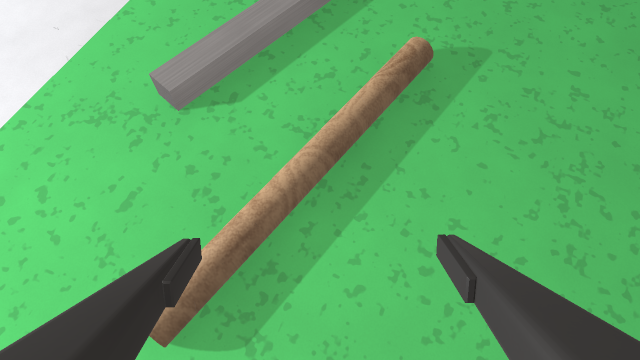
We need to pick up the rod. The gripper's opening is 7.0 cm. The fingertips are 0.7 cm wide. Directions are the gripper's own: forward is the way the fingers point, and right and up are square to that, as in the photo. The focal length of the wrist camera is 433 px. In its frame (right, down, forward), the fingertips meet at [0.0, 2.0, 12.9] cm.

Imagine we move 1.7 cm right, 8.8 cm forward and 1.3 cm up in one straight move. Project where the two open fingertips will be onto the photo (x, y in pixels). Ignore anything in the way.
[281, 146] and [425, 144]

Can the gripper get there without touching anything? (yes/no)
yes
